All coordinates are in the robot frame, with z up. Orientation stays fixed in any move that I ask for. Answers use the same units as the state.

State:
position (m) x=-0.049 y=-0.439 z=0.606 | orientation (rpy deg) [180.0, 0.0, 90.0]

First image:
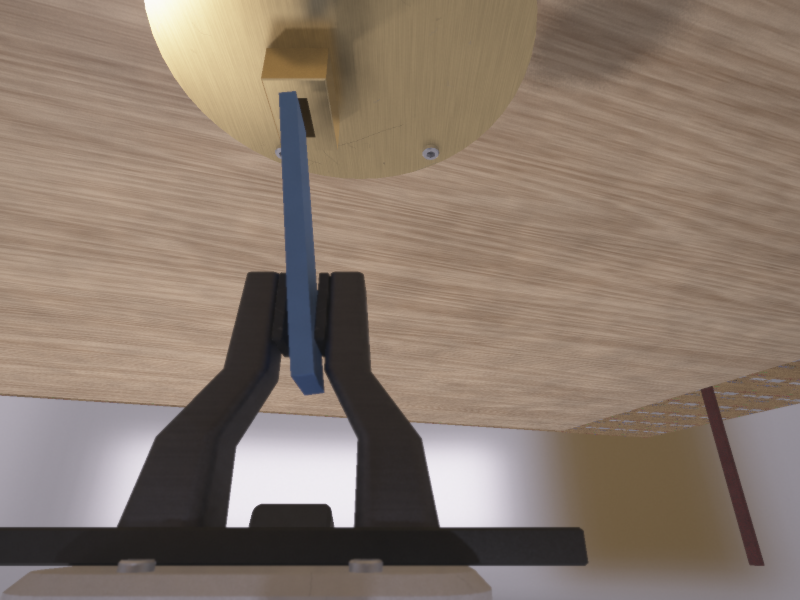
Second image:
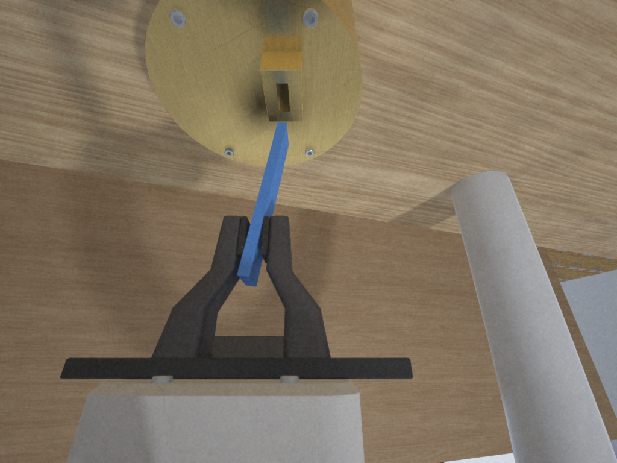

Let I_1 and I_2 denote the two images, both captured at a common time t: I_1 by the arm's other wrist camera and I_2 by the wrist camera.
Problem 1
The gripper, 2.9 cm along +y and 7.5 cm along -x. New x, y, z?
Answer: x=-0.124 y=-0.410 z=0.606
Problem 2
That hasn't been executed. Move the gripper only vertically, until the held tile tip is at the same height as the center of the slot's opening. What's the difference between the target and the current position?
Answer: x=0.000 y=0.000 z=-0.011
